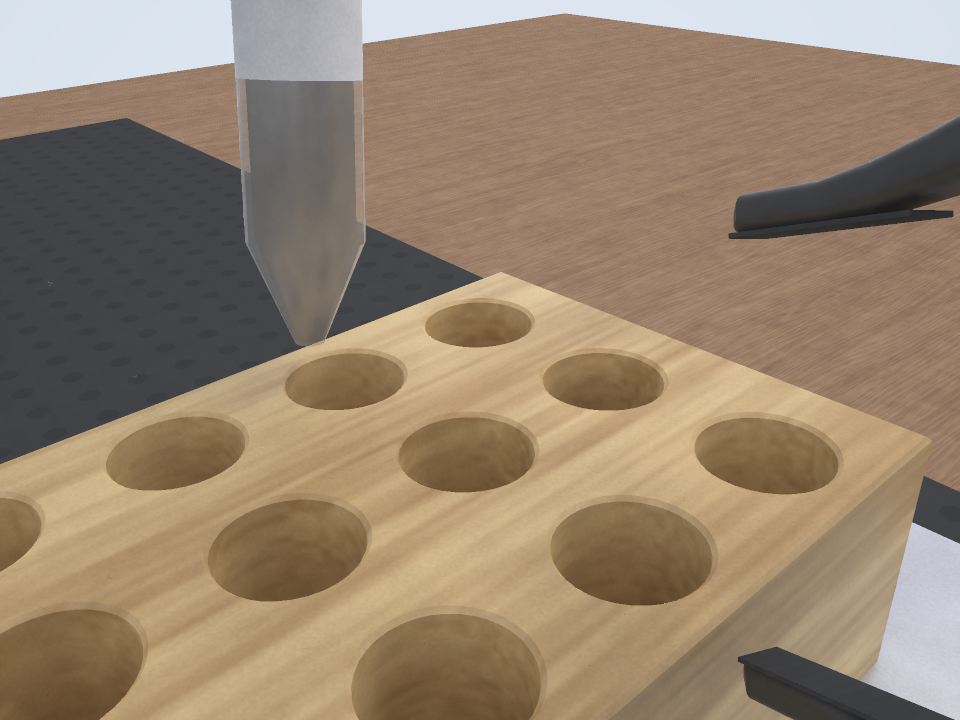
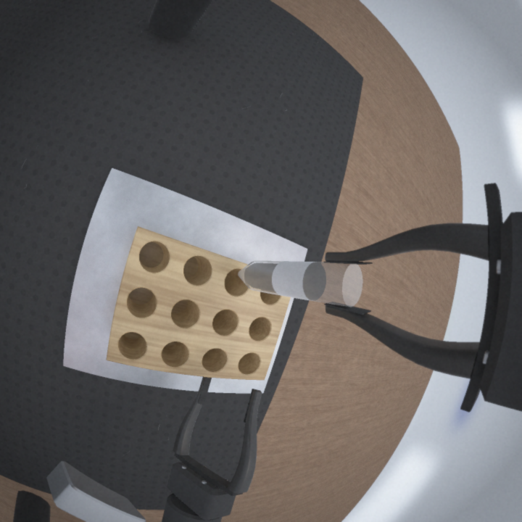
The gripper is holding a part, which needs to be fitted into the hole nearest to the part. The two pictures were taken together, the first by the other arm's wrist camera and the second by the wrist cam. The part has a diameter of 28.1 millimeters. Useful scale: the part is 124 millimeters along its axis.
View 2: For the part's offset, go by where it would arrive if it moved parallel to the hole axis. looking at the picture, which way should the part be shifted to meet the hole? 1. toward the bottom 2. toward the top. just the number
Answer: 1
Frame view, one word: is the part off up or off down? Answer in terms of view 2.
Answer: up
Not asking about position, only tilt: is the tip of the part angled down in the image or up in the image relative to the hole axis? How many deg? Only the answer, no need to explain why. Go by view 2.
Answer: 5° down
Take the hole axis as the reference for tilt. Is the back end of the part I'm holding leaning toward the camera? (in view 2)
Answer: No.
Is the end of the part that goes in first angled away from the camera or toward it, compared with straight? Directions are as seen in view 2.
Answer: toward
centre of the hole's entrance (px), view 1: (344, 377)
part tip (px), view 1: (309, 342)
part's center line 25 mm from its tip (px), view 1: (306, 241)
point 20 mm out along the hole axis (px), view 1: (336, 302)
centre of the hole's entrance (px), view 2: (237, 282)
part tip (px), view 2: (241, 273)
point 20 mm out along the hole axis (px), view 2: (246, 285)
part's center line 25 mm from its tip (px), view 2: (256, 275)
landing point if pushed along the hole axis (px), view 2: (238, 273)
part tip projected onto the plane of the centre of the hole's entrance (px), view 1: (313, 368)
